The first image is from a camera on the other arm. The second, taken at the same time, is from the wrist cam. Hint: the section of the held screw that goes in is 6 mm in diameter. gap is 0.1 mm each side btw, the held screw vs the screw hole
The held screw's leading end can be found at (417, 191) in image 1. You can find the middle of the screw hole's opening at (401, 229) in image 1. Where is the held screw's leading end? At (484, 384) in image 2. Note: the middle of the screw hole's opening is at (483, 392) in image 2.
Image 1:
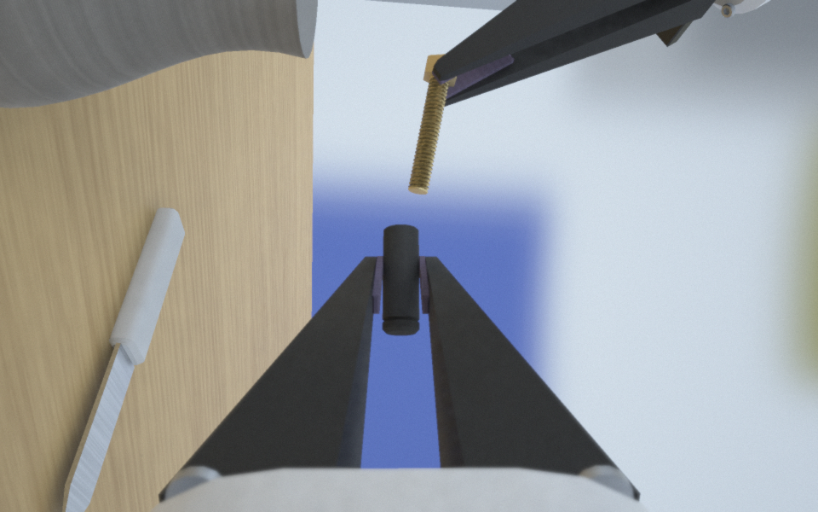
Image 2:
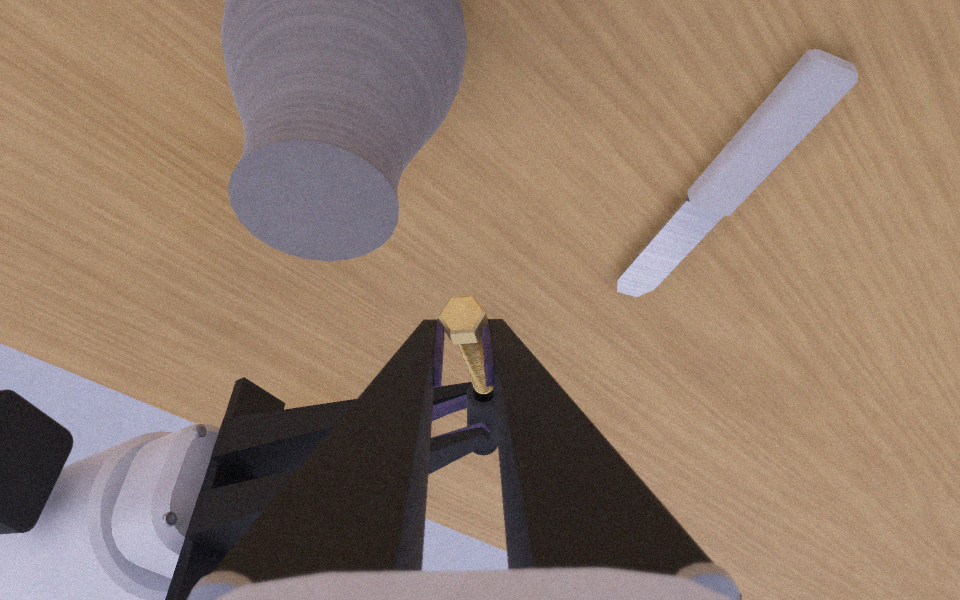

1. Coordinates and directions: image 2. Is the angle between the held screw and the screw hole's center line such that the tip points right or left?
Right
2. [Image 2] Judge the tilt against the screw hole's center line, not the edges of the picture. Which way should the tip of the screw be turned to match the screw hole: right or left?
Left
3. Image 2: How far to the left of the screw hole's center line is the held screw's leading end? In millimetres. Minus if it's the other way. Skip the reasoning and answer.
-0.1
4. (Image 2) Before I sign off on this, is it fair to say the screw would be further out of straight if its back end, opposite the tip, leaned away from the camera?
No
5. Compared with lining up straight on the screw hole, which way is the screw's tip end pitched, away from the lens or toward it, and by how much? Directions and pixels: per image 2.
Away from the lens, 11°
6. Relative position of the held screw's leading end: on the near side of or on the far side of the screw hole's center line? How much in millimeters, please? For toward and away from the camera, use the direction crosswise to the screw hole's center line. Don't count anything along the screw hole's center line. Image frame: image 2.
Near side, 4.7 mm
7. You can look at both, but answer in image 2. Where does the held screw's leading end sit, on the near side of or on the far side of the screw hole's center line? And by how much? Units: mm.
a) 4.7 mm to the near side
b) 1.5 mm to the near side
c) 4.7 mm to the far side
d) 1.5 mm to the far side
a
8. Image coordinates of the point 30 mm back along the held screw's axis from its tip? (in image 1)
(436, 93)
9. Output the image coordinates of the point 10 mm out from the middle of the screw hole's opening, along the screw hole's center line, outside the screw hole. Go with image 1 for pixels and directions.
(401, 196)
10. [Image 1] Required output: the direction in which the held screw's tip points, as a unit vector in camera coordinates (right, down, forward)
[-0.19, 0.97, -0.17]
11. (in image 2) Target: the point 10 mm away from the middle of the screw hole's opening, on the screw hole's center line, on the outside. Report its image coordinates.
(483, 373)
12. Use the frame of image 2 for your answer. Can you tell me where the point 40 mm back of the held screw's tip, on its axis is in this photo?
(461, 313)
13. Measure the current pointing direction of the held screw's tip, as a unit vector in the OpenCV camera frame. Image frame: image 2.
[0.13, 0.49, 0.86]
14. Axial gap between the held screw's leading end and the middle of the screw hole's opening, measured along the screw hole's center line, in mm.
11.5 mm
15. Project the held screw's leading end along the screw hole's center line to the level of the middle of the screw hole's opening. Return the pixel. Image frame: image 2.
(483, 407)
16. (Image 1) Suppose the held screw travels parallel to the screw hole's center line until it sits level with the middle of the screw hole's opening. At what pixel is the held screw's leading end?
(418, 230)
